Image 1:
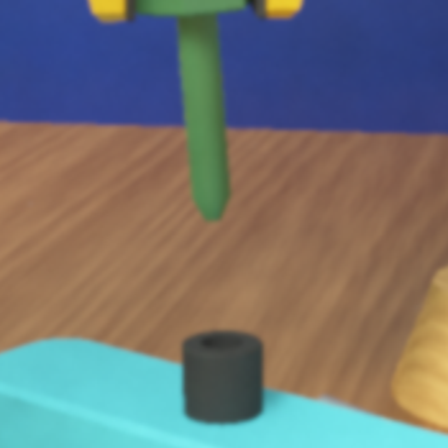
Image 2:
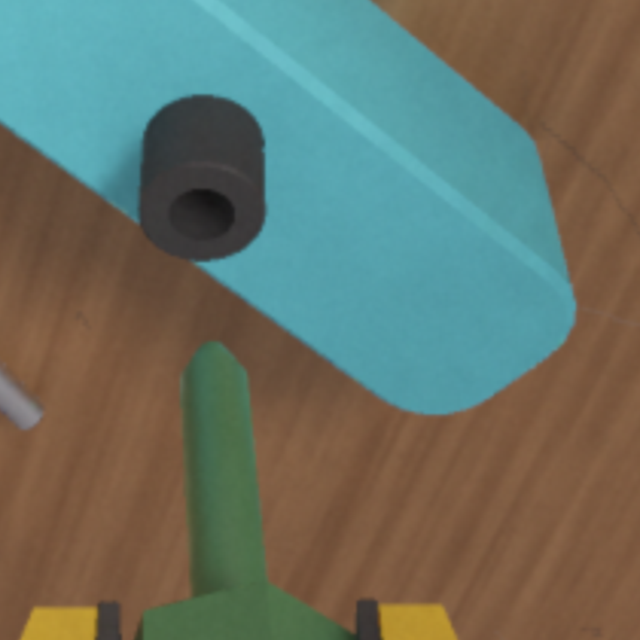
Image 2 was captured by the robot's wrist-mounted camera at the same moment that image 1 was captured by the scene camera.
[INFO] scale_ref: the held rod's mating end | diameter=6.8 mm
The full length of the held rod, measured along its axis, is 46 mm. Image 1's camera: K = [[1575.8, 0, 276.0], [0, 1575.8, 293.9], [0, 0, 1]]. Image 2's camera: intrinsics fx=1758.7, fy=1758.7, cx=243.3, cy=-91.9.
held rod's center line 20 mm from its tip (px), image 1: [203, 103]
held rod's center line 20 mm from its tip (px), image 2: [223, 509]
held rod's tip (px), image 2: [211, 352]
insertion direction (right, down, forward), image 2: [-0.01, -0.50, 0.87]
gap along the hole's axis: 22 mm

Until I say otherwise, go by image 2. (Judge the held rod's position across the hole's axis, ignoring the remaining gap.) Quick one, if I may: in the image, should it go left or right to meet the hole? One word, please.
left
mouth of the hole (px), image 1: [222, 342]
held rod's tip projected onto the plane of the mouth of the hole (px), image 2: [212, 207]
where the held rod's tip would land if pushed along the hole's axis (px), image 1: [215, 344]
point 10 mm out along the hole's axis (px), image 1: [221, 287]
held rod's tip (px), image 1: [213, 219]
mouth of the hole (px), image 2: [202, 214]

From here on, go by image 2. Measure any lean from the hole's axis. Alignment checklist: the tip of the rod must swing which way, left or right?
right

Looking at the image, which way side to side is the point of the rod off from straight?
Left

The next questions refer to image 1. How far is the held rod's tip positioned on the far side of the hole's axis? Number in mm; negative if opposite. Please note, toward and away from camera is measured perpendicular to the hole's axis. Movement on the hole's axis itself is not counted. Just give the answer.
-1

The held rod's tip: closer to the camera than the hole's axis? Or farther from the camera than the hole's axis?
closer
